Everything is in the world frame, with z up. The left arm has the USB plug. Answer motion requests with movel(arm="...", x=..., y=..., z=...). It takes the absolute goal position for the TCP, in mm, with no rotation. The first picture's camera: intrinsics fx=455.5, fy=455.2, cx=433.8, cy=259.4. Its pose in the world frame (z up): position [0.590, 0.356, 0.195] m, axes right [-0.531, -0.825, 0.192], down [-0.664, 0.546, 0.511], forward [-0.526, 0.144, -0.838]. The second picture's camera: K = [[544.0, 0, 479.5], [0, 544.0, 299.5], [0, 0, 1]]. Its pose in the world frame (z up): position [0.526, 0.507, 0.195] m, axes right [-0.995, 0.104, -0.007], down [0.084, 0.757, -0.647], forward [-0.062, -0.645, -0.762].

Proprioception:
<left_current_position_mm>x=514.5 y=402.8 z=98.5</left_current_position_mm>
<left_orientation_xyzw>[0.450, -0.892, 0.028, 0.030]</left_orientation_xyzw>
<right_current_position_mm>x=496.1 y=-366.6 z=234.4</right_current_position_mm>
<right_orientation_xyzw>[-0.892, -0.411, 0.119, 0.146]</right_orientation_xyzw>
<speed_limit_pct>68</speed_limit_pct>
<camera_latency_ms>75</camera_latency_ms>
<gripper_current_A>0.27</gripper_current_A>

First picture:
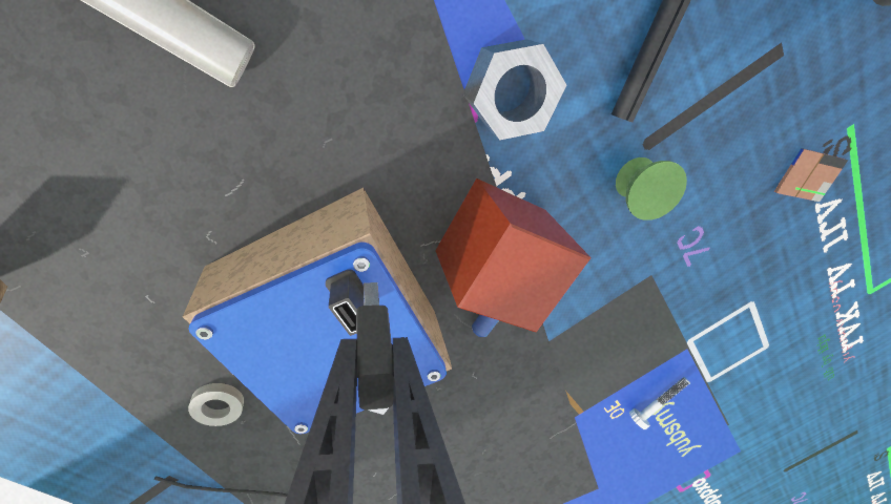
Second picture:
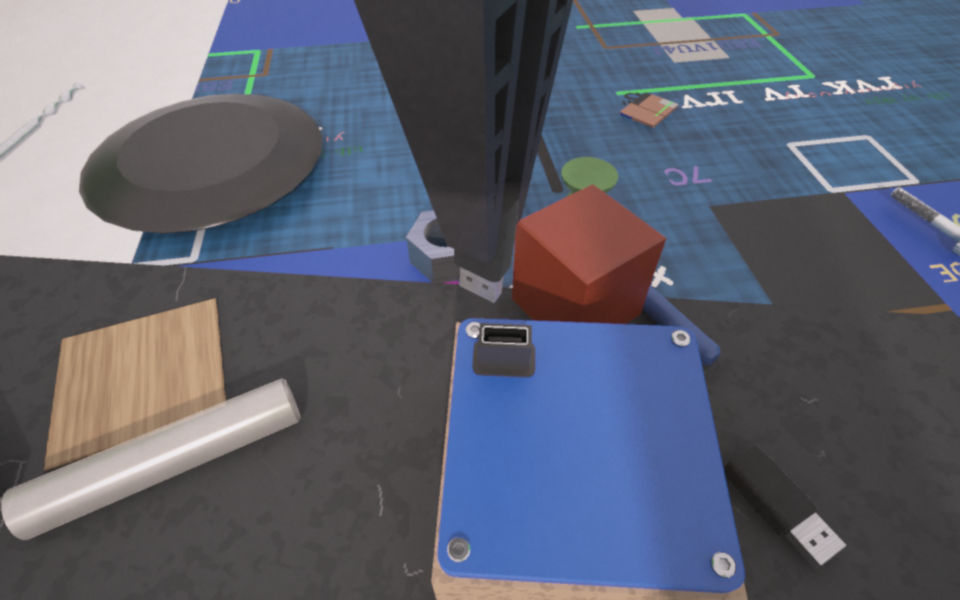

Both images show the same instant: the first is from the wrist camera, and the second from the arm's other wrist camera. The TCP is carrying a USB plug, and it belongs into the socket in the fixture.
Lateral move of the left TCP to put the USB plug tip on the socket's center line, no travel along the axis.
movel(arm="left", x=508.7, y=416.2, z=97.5)
